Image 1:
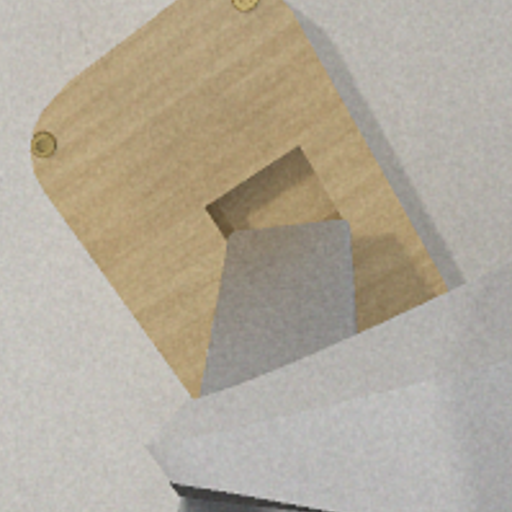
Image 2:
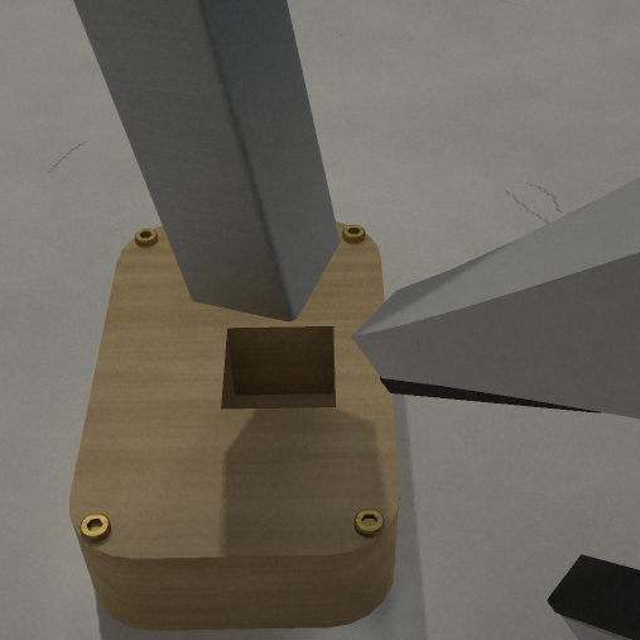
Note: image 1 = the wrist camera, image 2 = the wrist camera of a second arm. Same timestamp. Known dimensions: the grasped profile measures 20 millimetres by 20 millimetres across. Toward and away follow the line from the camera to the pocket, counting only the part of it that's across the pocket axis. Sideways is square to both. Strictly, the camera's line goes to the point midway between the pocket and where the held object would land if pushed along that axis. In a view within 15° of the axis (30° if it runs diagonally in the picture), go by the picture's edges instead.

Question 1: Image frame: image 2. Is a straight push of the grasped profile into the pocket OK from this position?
No. Swing the grasped profile's rear end 9° right and 3° away from the camera, pivoting on its tip. Turn it 25° counterclockwise, as seen from its rear end. Shift the grasped profile 1.2 mm right and 2.3 mm away from the camera. Then slide it straight in.
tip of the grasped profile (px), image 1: (292, 279)
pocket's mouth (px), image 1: (278, 221)
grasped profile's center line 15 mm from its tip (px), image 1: (290, 323)
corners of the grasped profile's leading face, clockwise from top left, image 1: (227, 232), (350, 218), (356, 325), (241, 335)
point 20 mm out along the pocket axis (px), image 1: (287, 253)
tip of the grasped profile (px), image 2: (266, 268)
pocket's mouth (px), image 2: (279, 366)
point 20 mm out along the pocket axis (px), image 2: (274, 288)
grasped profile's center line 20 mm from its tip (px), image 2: (238, 177)
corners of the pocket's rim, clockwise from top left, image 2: (227, 328), (333, 326), (335, 407), (220, 409)
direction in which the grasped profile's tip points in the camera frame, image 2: [0.17, 0.65, 0.74]
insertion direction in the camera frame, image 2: [0.01, 0.71, 0.71]
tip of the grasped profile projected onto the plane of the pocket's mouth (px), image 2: (273, 375)
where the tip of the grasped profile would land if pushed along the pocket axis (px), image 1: (280, 234)
